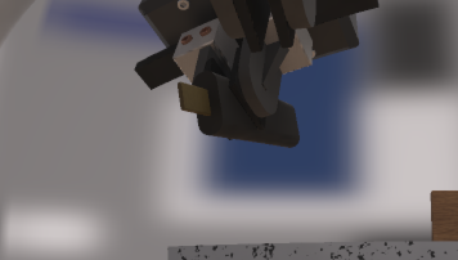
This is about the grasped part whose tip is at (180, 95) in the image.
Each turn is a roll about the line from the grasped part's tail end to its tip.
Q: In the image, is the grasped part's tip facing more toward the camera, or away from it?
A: toward
